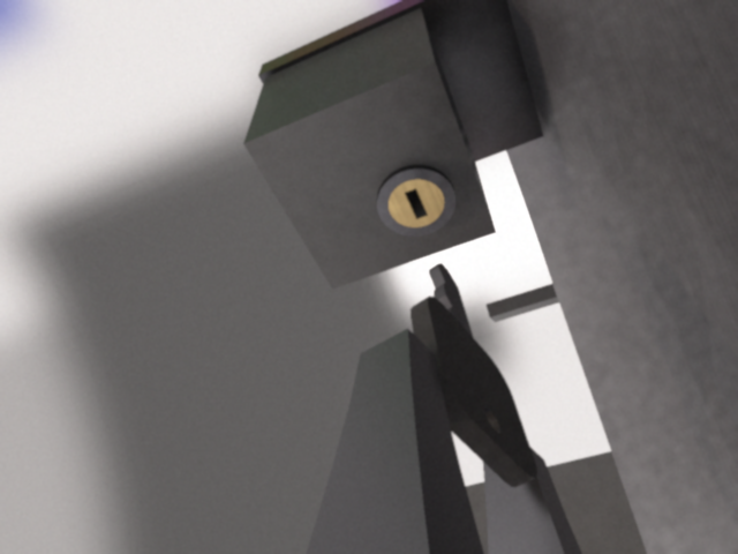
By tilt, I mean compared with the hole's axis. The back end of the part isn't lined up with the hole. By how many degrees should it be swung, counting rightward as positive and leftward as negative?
-3.2°
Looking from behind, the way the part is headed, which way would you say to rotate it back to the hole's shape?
Clockwise.
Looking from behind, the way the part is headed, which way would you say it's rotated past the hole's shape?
Counterclockwise.
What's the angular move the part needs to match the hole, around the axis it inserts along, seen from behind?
14.6 degrees clockwise
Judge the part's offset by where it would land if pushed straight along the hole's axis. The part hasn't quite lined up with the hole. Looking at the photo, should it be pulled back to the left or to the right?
It should be pulled back to the left.
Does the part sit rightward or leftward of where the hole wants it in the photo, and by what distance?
Rightward, 3.2 mm
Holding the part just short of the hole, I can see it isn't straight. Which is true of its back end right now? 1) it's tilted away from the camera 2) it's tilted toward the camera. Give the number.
2
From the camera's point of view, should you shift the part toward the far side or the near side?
The far side
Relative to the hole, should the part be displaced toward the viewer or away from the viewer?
Away from the viewer
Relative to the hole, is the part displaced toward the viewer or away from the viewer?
Toward the viewer
